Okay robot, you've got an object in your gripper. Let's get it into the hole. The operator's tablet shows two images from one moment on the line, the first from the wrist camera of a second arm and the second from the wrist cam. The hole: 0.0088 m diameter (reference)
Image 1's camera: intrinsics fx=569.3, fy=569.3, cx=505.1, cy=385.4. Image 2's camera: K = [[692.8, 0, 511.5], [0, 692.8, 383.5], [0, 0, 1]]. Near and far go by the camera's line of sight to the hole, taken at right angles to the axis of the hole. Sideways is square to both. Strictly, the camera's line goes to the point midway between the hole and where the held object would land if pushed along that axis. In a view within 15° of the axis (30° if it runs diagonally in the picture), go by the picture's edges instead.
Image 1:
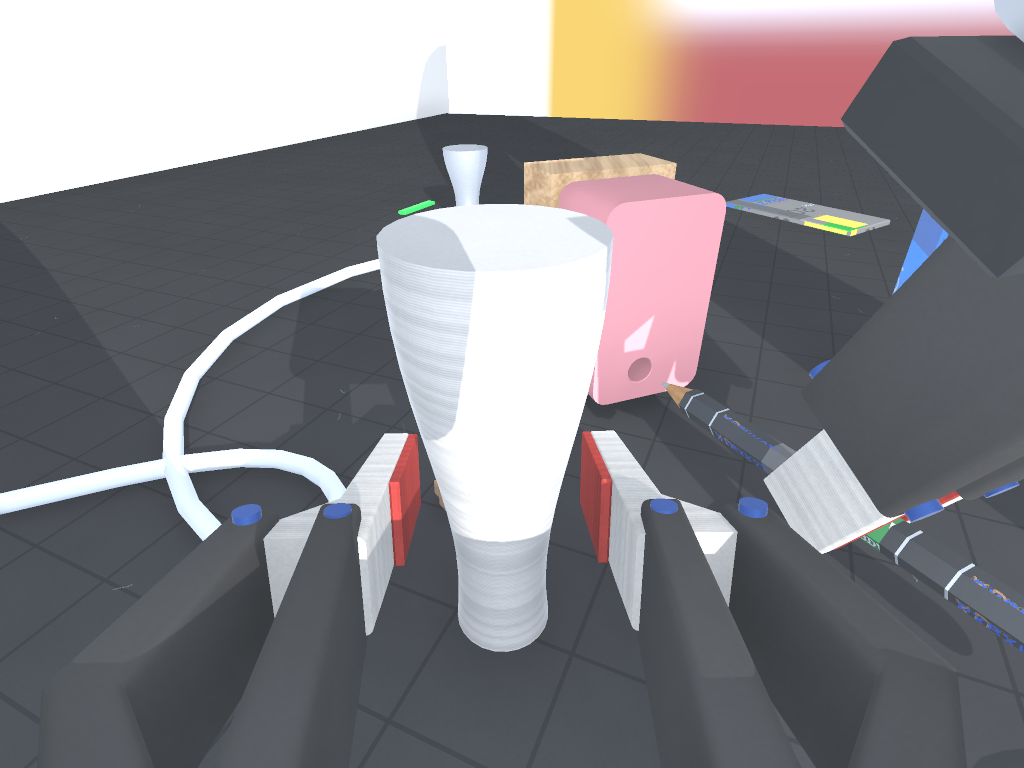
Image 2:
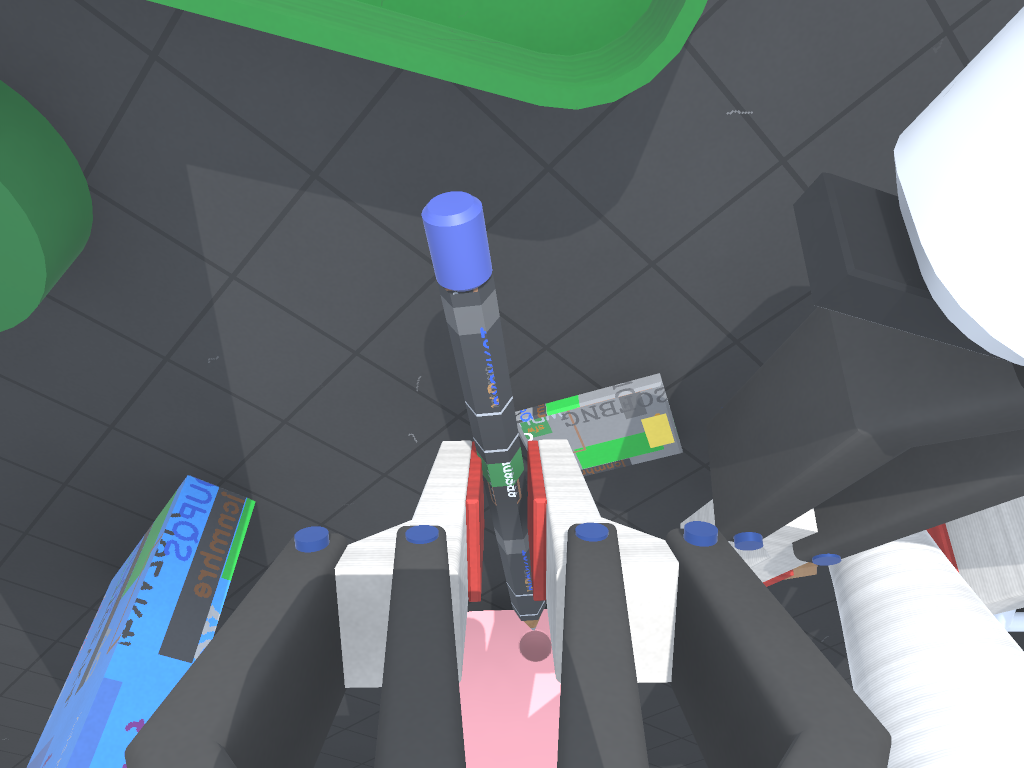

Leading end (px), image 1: (663, 383)
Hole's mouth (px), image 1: (640, 370)
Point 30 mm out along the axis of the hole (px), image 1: (697, 418)
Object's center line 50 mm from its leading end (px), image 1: (799, 474)
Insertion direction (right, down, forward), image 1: [-0.35, -0.48, 0.81]
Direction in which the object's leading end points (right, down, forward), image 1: [-0.43, -0.44, 0.79]
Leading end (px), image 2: (533, 628)
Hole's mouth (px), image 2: (535, 645)
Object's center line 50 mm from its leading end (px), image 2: (512, 518)
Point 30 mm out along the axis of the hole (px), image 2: (535, 587)
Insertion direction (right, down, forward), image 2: [0.02, 0.73, 0.68]
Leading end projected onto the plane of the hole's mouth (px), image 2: (533, 650)
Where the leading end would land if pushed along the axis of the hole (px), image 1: (642, 366)
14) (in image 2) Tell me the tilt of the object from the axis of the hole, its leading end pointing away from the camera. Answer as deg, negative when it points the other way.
2
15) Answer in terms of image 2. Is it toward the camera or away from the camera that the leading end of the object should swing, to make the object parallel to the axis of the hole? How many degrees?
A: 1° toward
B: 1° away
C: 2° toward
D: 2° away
C
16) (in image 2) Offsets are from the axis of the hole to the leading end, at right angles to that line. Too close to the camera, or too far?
Too close.
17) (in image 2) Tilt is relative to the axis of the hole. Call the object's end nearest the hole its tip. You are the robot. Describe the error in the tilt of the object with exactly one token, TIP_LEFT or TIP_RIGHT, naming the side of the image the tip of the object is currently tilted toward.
TIP_RIGHT
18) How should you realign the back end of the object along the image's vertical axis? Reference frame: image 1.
Tilt it down
